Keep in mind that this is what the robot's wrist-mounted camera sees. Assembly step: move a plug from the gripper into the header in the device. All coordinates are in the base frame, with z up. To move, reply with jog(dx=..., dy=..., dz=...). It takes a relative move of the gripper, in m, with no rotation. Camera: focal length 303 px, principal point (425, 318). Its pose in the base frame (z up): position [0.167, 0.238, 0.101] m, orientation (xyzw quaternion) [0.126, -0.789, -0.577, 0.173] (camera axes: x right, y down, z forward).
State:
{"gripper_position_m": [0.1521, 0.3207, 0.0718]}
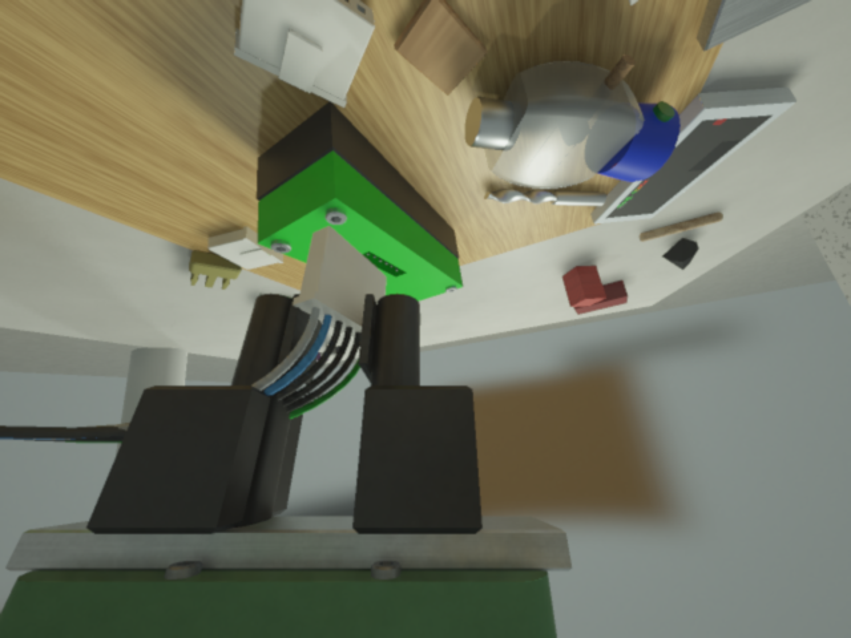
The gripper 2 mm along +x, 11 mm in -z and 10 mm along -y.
jog(dx=0.0020, dy=-0.0100, dz=-0.0110)
